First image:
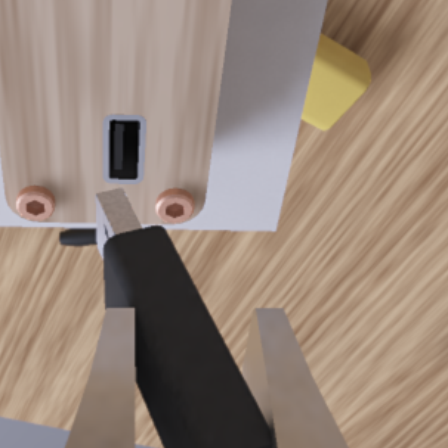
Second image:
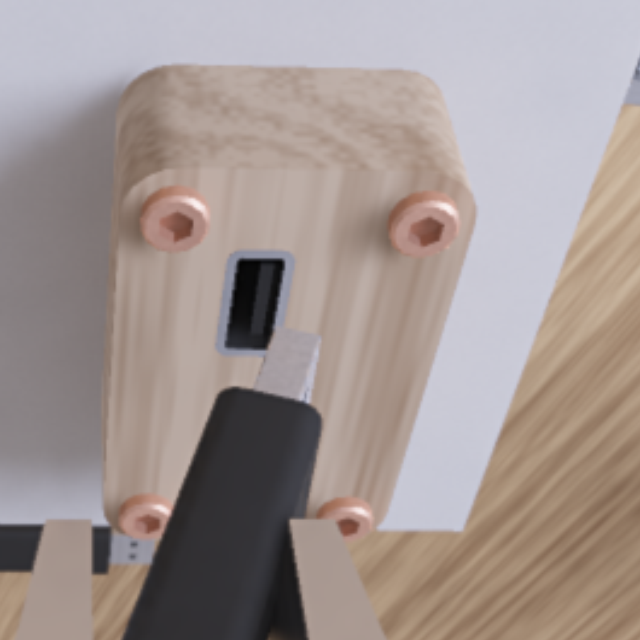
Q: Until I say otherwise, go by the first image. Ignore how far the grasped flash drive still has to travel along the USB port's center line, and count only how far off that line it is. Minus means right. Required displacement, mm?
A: -2.3 mm
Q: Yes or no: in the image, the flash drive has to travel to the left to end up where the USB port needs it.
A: No
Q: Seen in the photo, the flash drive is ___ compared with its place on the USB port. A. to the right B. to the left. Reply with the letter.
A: B
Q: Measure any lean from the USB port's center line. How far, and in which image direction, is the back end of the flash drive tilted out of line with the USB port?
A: 18.7° to the right
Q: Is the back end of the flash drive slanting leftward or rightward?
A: It slants rightward.
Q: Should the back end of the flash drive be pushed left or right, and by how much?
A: Left, 18.7°
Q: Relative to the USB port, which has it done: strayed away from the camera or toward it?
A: away
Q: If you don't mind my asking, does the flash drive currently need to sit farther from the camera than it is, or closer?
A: closer
